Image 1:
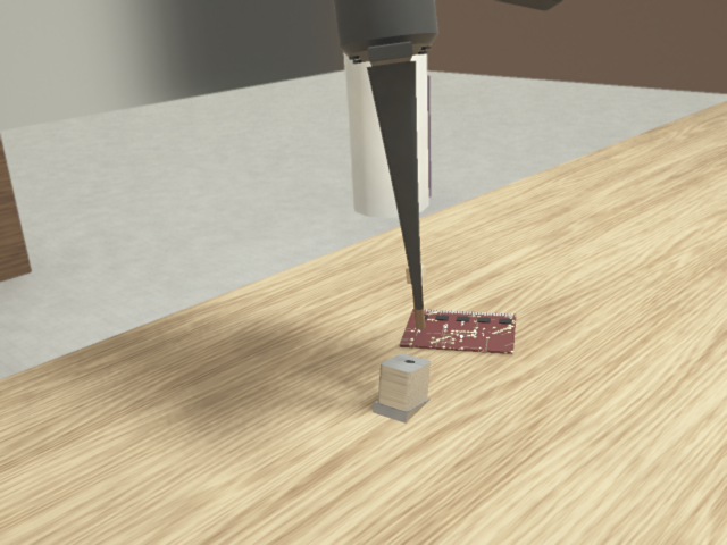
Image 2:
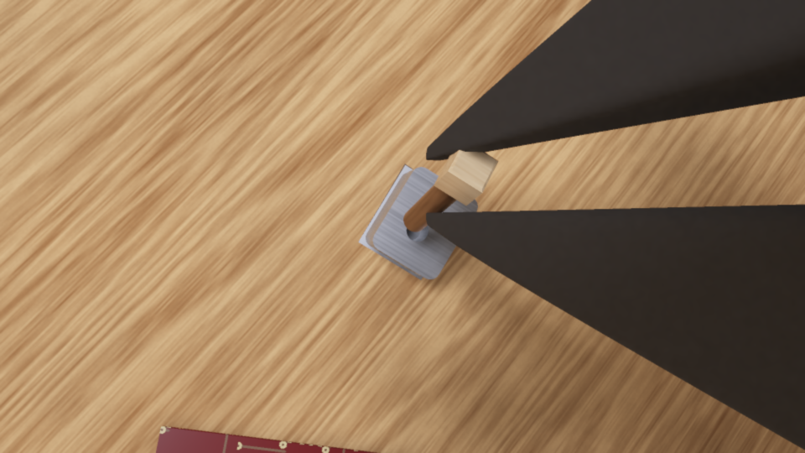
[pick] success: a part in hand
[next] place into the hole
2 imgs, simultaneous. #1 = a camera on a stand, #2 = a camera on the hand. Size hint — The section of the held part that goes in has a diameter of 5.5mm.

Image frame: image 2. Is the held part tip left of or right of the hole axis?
Left
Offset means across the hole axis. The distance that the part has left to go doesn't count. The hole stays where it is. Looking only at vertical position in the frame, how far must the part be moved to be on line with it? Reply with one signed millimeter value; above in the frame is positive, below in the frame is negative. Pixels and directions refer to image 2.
-3 mm
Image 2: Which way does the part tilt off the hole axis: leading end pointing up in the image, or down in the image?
Down
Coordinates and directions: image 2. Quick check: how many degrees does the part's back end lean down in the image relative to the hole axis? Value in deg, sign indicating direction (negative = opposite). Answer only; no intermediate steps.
-16.2
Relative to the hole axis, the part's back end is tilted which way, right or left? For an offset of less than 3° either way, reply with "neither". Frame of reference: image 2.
Right
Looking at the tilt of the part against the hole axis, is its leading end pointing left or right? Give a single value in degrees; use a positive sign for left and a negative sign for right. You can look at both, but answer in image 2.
9.1
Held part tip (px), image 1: [420, 327]
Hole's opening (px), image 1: [409, 361]
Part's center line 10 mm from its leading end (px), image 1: [419, 311]
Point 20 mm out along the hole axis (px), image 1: [412, 326]
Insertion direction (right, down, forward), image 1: [-0.07, 0.97, 0.22]
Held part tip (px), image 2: [414, 220]
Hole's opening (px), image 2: [417, 230]
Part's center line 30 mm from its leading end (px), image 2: [461, 177]
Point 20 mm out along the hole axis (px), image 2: [430, 231]
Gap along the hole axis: 21 mm
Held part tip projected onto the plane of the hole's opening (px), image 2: [402, 220]
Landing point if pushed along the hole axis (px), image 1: [417, 363]
